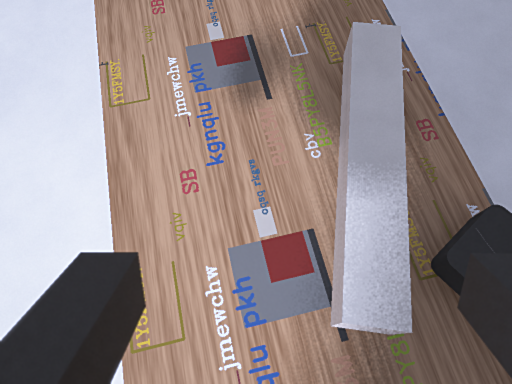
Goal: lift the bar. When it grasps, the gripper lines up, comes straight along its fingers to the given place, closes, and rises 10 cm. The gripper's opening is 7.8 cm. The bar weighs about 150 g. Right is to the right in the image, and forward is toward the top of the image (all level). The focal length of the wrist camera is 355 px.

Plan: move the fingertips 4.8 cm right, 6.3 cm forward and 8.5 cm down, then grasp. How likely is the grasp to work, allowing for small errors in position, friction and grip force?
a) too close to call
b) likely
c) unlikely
b

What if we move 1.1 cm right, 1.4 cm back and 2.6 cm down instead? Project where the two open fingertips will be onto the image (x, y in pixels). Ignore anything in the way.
(202, 338) and (464, 340)

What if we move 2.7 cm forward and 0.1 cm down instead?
(157, 179) and (435, 179)

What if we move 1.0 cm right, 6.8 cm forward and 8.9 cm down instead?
(226, 182) and (367, 182)

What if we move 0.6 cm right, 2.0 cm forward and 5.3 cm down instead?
(205, 250) and (397, 251)

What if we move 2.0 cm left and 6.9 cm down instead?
(146, 306) and (329, 307)

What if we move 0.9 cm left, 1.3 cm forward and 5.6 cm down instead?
(167, 270) and (360, 270)
